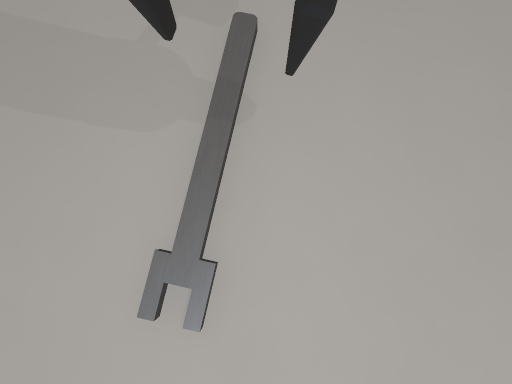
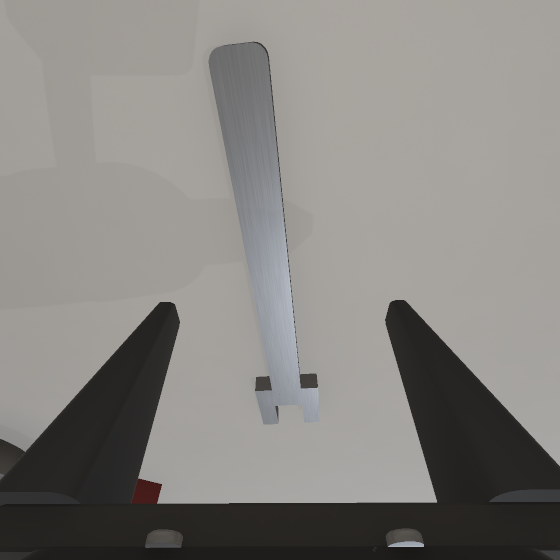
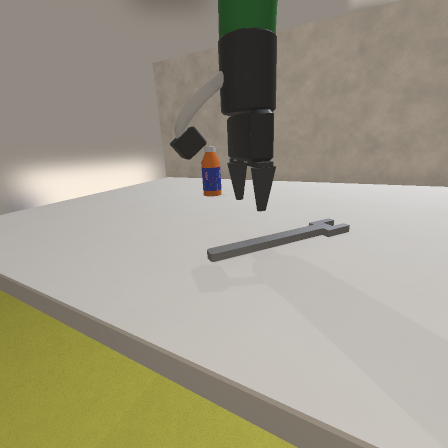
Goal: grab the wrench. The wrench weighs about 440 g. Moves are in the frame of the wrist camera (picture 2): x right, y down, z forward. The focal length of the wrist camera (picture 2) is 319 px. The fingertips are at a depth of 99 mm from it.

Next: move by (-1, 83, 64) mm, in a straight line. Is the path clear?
Yes

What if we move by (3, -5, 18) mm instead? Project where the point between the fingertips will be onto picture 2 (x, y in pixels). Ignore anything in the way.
(291, 294)

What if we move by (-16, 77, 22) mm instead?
(238, 510)
